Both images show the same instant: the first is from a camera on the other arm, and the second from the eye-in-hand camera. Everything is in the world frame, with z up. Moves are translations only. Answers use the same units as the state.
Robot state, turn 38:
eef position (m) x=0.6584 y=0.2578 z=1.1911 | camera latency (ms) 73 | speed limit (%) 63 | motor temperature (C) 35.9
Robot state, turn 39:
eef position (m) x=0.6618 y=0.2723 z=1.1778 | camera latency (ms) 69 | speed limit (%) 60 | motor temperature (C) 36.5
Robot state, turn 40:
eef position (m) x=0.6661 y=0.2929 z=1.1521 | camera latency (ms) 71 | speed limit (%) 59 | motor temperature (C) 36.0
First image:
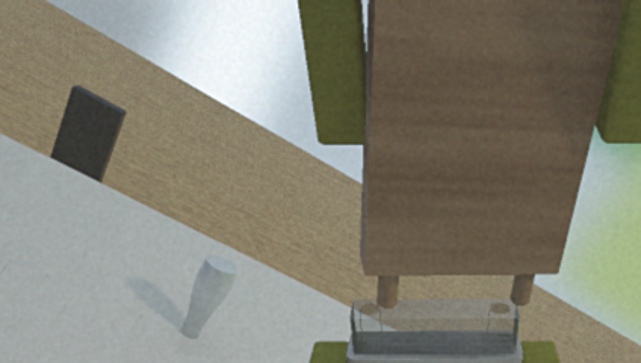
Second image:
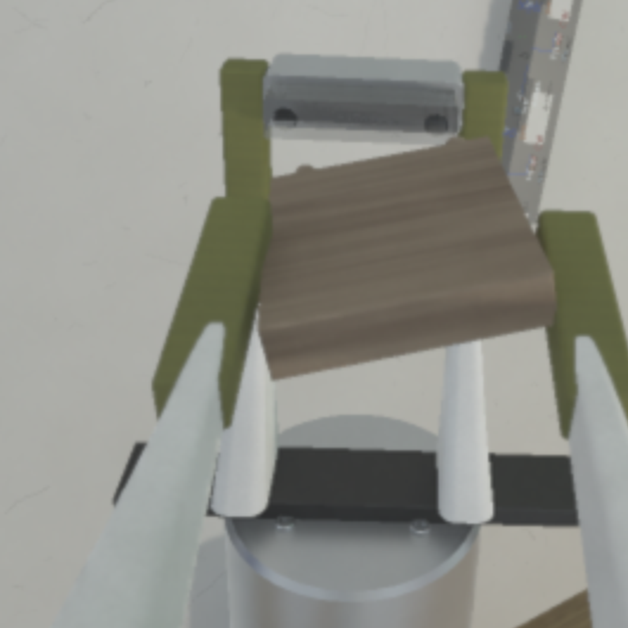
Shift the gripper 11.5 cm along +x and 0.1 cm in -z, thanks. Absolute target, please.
x=0.7811 y=0.2929 z=1.1511
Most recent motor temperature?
36.0 C
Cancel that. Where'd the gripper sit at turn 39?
x=0.6618 y=0.2723 z=1.1778
